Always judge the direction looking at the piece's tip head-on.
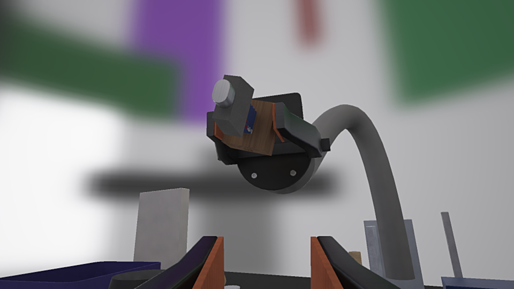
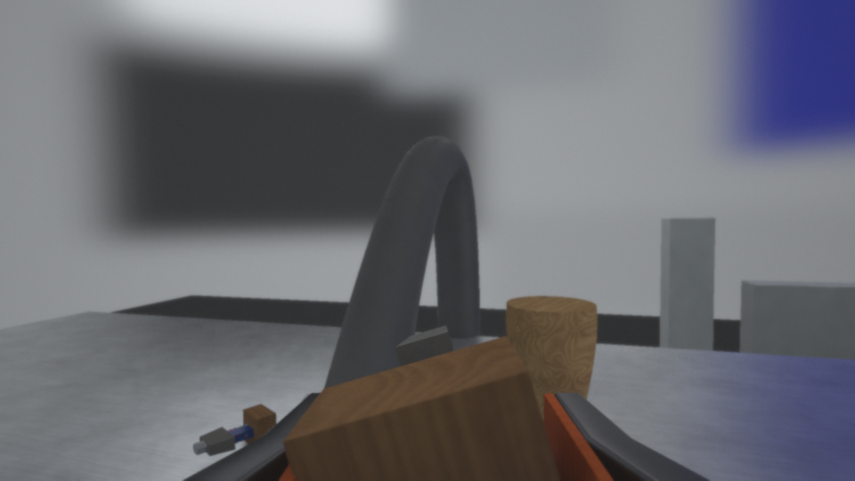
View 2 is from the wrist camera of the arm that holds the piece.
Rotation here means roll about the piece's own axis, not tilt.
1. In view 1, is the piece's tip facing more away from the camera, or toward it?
toward
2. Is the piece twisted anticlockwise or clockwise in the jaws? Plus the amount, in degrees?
16 degrees clockwise
